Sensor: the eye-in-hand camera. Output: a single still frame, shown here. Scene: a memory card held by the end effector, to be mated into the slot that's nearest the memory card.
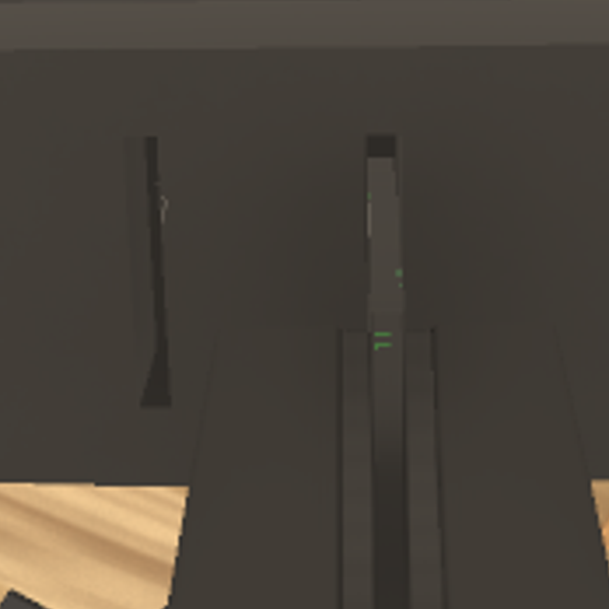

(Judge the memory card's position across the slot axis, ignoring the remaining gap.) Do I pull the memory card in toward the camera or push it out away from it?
Pull it in toward the camera, 0.9 mm.
